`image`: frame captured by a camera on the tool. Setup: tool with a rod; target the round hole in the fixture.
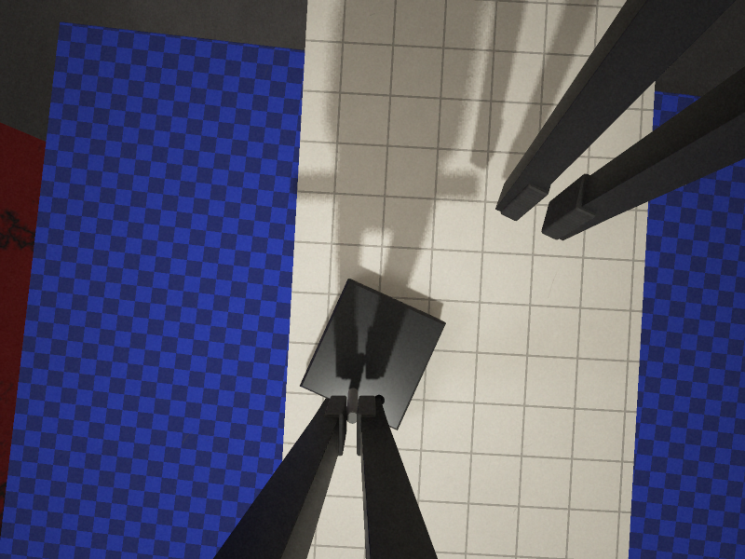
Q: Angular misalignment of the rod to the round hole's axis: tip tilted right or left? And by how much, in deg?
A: 3° left

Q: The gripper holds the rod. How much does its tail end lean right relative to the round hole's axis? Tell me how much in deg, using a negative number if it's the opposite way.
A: +3

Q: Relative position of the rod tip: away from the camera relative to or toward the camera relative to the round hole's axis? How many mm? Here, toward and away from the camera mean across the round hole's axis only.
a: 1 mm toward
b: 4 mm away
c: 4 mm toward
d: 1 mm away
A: c

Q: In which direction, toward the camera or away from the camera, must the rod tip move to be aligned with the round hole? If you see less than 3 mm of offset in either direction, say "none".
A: Away

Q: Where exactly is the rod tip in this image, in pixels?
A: (353, 392)

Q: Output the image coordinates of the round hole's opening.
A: (379, 400)

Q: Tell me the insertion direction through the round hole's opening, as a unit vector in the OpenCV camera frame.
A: [0.00, 0.00, 1.00]

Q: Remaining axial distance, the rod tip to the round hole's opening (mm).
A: 2 mm

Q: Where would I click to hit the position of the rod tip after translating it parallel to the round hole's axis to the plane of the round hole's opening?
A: (353, 391)
